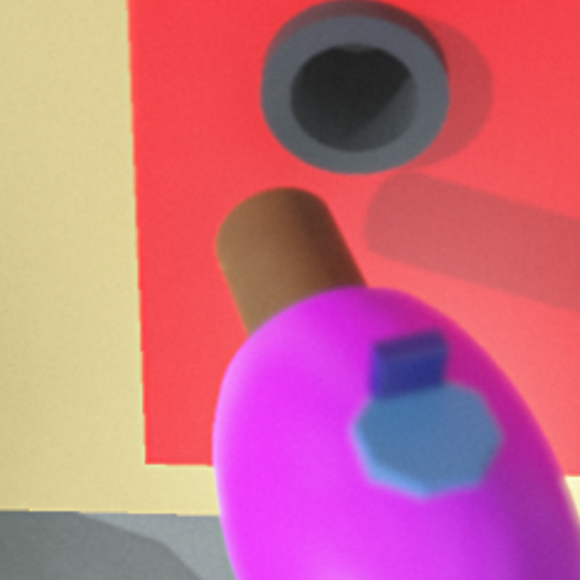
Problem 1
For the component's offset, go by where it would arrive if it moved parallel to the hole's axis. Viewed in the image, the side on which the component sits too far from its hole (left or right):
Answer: Left
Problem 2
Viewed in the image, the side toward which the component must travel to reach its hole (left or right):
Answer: Right
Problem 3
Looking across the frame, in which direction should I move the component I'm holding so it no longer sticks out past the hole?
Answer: To the right.
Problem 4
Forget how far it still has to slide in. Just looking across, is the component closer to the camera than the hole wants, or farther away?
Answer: farther away
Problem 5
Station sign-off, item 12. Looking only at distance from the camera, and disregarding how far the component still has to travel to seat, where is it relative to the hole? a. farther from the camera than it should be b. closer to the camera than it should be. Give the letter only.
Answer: a
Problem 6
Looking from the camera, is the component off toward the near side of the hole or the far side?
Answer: Far side
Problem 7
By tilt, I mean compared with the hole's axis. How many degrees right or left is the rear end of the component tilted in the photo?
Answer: 20° right.
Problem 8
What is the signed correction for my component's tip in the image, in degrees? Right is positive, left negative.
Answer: 20°
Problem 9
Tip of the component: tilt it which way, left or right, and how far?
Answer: 20° to the right
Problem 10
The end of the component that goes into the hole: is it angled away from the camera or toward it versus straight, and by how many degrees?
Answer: Toward the camera, 3°
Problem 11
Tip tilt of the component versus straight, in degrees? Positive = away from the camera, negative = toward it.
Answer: -3°
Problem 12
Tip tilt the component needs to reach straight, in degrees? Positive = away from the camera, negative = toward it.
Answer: +3°
